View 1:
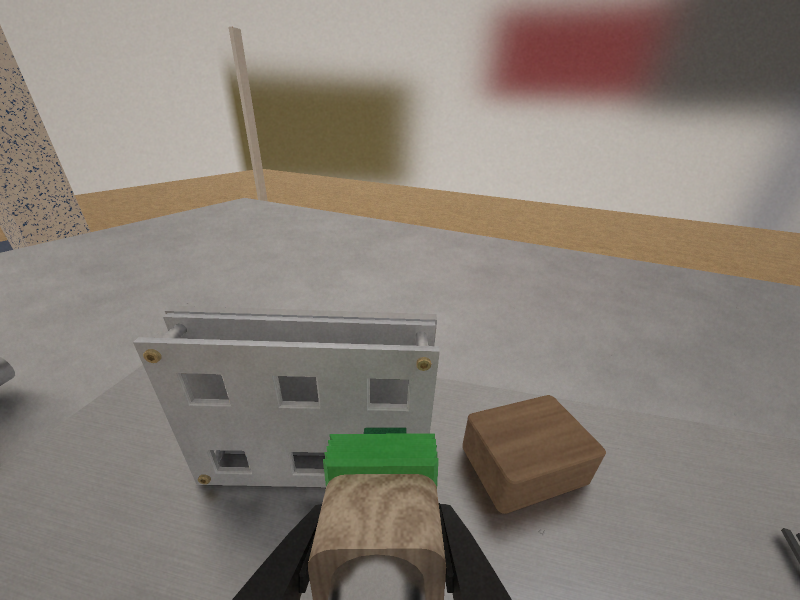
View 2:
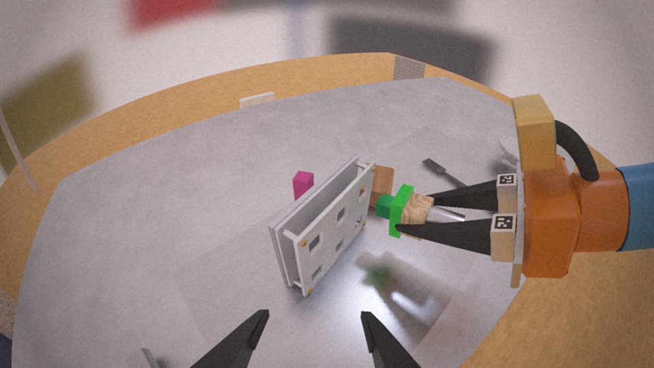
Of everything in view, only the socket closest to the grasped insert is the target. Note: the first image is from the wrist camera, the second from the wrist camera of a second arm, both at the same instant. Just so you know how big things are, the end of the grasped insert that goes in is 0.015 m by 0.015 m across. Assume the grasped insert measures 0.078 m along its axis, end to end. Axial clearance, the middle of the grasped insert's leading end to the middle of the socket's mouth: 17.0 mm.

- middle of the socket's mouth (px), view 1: (388, 395)
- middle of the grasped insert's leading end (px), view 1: (385, 443)
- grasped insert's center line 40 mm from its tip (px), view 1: (380, 560)
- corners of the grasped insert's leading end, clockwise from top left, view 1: (365, 427), (405, 427), (405, 458), (367, 458)
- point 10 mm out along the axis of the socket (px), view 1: (387, 414)
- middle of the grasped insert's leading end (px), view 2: (378, 204)
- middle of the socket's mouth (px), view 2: (363, 191)
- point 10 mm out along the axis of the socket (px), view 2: (373, 195)
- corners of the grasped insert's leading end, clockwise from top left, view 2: (382, 193), (382, 205), (375, 214), (375, 203)
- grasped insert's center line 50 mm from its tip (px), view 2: (430, 220)
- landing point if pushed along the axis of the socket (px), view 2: (362, 197)
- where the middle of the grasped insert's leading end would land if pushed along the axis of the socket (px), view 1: (387, 407)
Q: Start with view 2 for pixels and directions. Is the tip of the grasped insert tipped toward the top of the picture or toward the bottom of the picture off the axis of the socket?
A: down
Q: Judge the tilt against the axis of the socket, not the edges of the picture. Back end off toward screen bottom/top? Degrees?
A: Toward screen top, 6.2°
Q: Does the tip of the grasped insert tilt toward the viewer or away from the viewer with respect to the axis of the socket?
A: away
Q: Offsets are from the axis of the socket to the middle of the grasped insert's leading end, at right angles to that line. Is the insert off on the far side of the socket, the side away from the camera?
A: Yes
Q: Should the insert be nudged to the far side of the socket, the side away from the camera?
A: No
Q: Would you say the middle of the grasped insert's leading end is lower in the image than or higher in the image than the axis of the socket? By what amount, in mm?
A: lower, 5.2 mm
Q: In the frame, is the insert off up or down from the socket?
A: down
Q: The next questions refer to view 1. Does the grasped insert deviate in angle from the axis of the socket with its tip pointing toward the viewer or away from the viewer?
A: away
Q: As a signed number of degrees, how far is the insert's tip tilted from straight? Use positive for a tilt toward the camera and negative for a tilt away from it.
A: -8.8°
